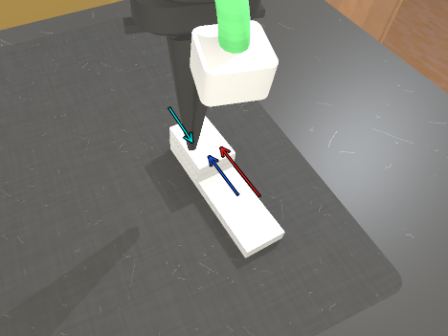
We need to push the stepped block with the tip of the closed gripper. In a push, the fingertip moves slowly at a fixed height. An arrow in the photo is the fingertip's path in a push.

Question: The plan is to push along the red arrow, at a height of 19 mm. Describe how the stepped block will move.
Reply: It slides, and turns counterclockwise by about 20° (seen from above).
